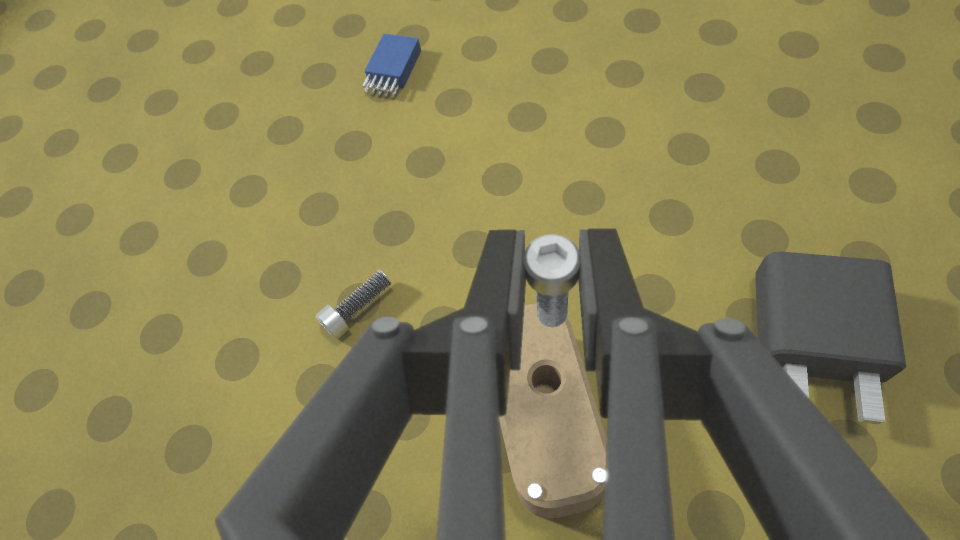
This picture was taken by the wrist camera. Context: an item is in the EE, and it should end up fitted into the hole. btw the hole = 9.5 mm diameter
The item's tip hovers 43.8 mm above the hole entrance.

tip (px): (552, 313)
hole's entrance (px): (546, 377)
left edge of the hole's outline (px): (531, 377)
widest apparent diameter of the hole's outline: 30 px
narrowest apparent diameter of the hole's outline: 28 px
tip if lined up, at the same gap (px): (544, 322)
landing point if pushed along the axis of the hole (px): (552, 370)
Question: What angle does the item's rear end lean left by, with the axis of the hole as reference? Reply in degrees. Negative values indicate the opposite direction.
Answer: 0
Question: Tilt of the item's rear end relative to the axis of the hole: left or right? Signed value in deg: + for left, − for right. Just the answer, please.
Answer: 0
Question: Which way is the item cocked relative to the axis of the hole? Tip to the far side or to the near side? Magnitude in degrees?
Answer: 0 degrees
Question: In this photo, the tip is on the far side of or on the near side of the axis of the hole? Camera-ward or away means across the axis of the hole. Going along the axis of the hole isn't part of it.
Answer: far side
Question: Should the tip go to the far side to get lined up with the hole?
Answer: no
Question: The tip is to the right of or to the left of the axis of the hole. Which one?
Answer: right
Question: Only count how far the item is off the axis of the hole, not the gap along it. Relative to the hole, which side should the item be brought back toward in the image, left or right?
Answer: Left
